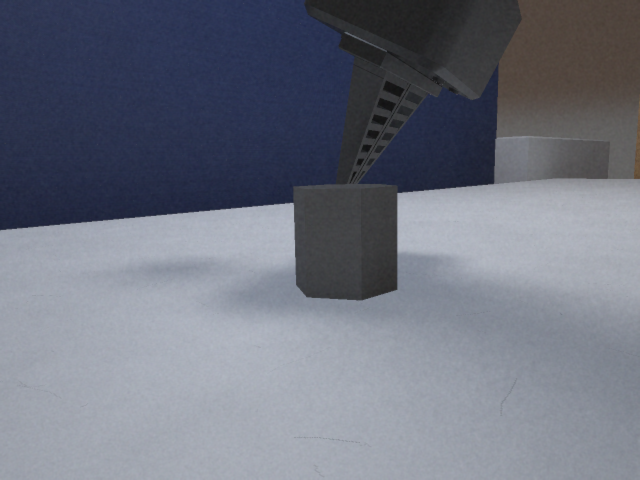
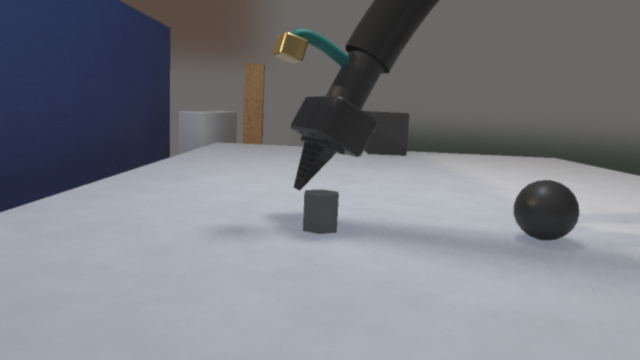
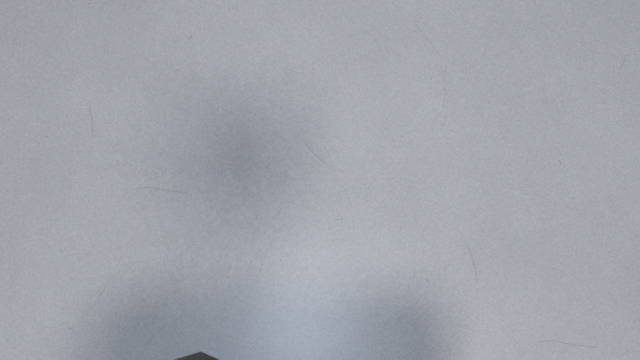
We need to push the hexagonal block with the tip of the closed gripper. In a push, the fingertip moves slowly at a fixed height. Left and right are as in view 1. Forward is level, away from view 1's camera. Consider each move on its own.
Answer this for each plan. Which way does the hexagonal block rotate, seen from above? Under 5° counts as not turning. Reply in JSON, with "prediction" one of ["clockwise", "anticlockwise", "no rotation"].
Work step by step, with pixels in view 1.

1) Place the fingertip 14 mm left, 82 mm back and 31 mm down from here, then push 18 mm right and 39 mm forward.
Center of mass: [344, 237]
Path: [315, 296] to [360, 270]
Looking along the push, its line passes 6 mm right of the center of mass.
Pushing on the right turns it counterclockwise.
Answer: {"prediction": "anticlockwise"}

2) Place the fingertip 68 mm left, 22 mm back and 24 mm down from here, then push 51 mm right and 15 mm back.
Center of mass: [344, 237]
Path: [191, 247] to [306, 251]
The line of the push goes through the center of mass.
That leaves almost no lever to turn it.
Answer: {"prediction": "no rotation"}
